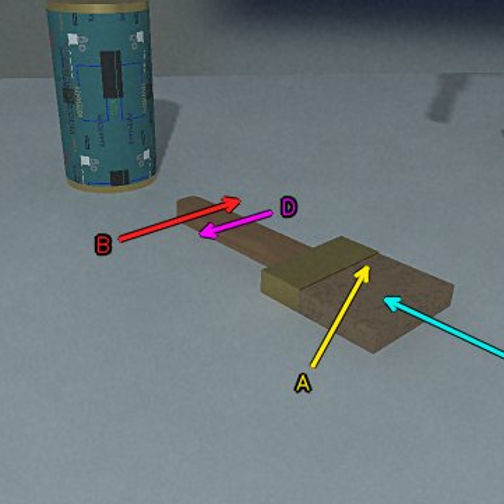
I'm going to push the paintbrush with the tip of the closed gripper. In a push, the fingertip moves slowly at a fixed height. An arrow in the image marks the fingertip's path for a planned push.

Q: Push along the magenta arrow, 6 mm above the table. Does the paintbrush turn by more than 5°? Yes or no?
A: Yes
